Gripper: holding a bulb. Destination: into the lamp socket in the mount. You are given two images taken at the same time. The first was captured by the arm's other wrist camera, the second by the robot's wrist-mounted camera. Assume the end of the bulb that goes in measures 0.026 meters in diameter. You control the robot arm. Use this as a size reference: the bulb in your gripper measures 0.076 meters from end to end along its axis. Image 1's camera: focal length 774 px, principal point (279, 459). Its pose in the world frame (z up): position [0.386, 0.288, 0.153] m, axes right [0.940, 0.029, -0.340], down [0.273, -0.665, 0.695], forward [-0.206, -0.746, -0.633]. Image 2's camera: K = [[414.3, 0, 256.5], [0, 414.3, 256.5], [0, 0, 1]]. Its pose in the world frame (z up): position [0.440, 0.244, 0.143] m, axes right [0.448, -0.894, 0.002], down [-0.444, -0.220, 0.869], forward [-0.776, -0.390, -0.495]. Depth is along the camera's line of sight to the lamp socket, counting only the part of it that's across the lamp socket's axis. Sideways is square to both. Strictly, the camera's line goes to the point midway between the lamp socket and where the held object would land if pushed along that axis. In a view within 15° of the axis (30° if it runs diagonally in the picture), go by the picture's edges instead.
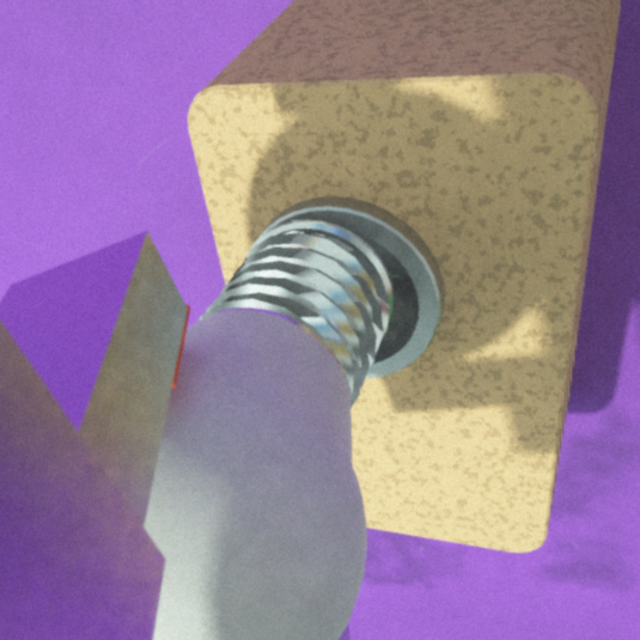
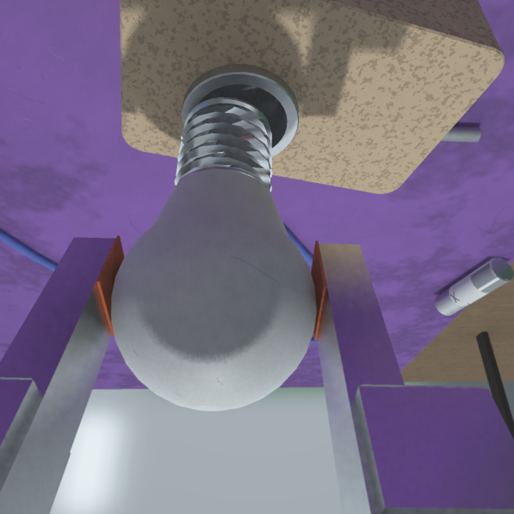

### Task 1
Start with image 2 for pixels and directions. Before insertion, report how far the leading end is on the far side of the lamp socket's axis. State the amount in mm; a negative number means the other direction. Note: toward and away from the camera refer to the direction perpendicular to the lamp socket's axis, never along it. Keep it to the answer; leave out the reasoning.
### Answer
+1.9

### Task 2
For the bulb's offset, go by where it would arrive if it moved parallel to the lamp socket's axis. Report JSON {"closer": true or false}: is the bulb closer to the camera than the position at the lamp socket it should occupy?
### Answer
{"closer": false}

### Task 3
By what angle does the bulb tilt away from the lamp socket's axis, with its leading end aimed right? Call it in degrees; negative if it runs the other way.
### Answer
+1

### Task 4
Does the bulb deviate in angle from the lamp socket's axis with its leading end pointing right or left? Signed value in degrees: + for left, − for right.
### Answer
-1
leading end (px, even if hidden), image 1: (320, 288)
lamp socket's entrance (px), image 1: (339, 301)
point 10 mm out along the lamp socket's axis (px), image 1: (320, 337)
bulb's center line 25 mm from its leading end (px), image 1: (265, 382)
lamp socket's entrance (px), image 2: (240, 124)
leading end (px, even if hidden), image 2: (227, 131)
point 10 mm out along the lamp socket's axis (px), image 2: (239, 150)
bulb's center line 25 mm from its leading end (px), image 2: (223, 200)
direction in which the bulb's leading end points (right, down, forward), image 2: [0.01, -0.87, 0.50]
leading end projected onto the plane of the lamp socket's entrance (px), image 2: (227, 128)
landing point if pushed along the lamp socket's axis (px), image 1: (322, 284)
